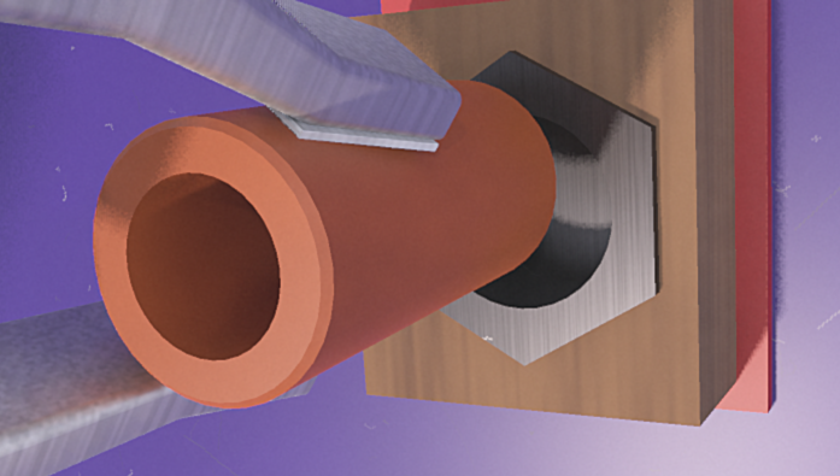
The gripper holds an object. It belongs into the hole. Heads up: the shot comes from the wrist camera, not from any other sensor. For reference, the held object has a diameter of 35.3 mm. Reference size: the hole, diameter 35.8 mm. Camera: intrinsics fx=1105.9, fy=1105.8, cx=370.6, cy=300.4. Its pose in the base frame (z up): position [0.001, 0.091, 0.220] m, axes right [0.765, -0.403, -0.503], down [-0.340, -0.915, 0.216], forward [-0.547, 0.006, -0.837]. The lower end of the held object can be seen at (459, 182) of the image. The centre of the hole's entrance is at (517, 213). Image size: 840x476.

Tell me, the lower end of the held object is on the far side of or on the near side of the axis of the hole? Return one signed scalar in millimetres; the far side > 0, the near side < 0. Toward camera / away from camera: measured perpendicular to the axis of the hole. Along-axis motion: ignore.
3.0

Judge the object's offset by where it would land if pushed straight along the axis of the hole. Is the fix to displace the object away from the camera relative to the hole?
No

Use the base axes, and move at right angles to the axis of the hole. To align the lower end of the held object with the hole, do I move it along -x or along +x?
+x

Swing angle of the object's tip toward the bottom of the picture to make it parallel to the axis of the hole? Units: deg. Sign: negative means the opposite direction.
1

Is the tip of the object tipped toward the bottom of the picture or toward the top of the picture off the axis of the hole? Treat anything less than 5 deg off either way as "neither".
neither

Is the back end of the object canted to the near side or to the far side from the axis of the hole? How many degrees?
1 deg to the near side

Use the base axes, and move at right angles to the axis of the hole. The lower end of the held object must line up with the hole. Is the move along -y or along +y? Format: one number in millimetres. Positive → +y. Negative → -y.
-8.6

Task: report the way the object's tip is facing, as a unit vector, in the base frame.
[-0.02, 0.02, -1.00]

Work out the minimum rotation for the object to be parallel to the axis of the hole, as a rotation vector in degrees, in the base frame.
[-1, -1, 0]
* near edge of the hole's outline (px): (607, 184)
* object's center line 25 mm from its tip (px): (392, 205)
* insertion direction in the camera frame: [0.50, -0.22, 0.84]
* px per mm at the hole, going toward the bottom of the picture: 5.5
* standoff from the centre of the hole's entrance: 12.0 mm
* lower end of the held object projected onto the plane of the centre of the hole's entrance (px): (488, 174)
